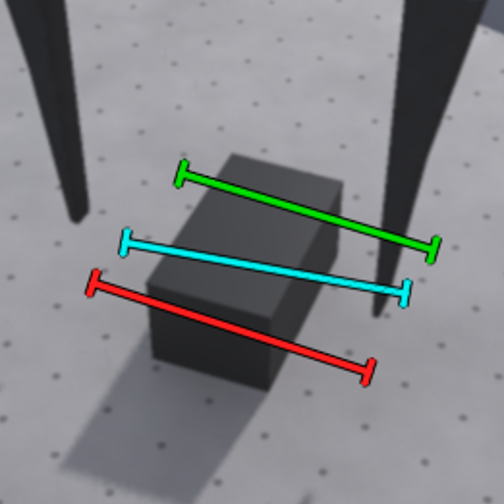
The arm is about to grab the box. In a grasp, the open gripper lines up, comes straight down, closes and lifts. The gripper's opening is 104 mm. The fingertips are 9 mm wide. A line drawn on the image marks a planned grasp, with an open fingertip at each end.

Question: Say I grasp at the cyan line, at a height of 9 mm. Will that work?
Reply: Yes.
